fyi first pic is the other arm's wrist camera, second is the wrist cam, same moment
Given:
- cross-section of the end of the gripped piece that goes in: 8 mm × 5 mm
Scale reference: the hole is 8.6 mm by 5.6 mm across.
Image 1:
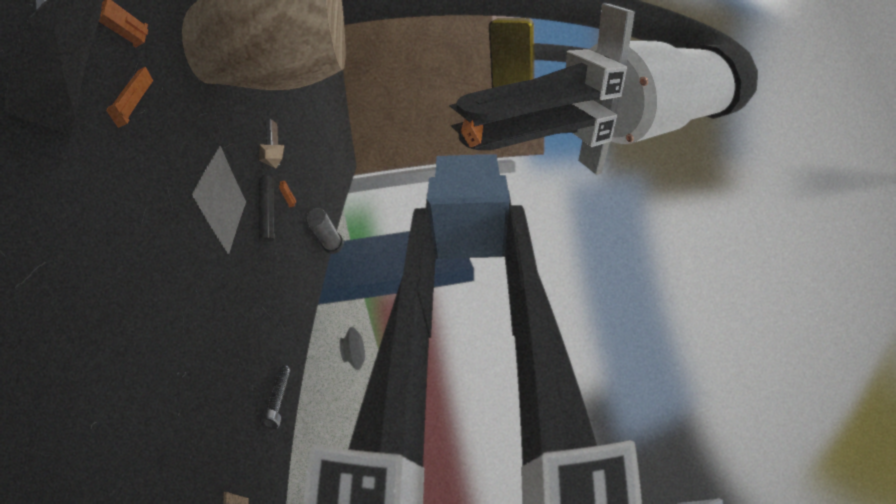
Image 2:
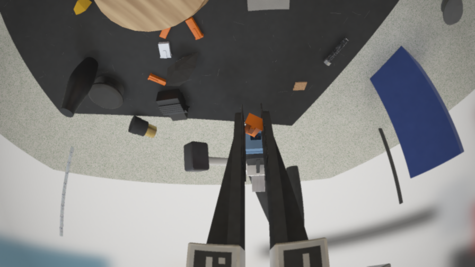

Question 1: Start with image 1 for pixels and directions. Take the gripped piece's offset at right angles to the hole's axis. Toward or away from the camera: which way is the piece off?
Toward the camera
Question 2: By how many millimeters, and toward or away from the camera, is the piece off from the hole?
4 mm toward the camera.
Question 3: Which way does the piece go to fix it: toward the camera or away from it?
Away from the camera, 4 mm.
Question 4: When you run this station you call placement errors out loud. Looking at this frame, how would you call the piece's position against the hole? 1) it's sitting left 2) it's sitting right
2
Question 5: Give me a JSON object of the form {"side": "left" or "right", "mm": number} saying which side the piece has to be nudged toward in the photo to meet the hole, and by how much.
{"side": "left", "mm": 2}
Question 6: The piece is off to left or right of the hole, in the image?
Right
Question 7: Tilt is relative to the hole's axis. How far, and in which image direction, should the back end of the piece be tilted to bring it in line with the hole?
6° to the left
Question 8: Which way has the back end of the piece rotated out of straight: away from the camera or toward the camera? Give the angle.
Away from the camera, 7°
